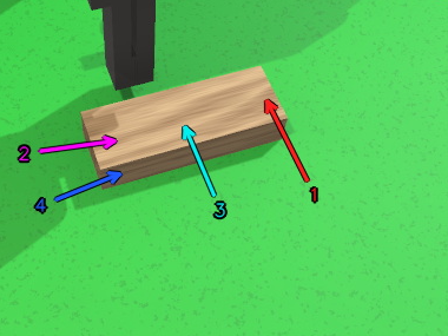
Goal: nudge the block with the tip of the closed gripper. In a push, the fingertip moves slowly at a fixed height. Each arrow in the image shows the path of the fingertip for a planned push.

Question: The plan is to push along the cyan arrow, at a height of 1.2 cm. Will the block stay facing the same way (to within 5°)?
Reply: Yes.
